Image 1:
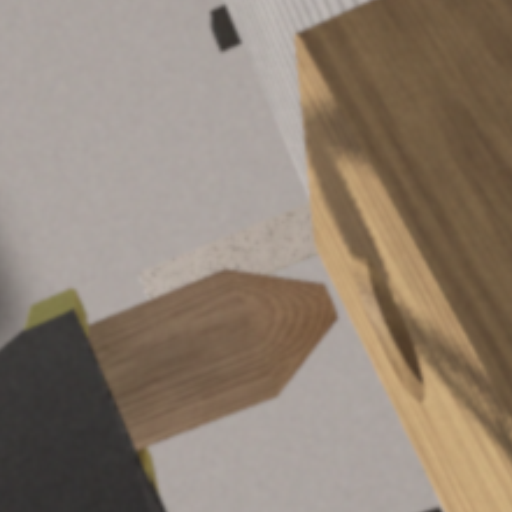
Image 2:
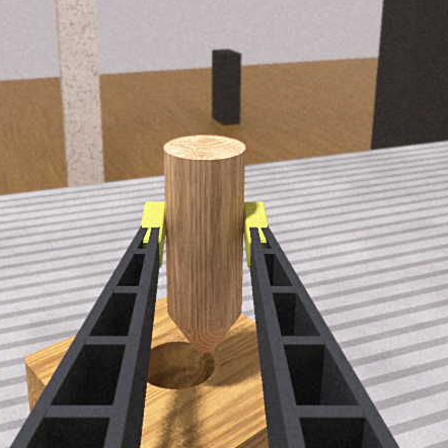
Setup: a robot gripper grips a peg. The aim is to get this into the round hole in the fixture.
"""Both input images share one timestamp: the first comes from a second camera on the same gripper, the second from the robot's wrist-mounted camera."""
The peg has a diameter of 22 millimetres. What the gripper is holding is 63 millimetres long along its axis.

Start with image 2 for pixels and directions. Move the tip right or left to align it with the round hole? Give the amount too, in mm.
8 mm left
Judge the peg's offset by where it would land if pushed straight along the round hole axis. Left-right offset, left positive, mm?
-8 mm
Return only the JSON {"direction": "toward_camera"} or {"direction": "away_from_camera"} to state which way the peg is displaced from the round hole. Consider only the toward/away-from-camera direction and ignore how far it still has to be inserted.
{"direction": "toward_camera"}
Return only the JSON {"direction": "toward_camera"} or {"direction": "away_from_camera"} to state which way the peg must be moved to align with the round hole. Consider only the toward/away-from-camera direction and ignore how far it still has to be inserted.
{"direction": "away_from_camera"}
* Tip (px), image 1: (330,301)
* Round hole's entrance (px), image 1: (385,323)
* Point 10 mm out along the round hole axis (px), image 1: (327,345)
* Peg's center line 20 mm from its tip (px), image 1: (211,348)
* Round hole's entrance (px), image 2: (176,359)
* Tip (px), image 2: (204,346)
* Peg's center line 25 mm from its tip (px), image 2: (204,272)
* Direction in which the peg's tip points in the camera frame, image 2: [0.00, 0.96, 0.29]
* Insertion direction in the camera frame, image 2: [0.00, 0.96, 0.29]
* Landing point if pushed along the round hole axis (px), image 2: (204,368)
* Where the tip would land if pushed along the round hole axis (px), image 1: (377,282)
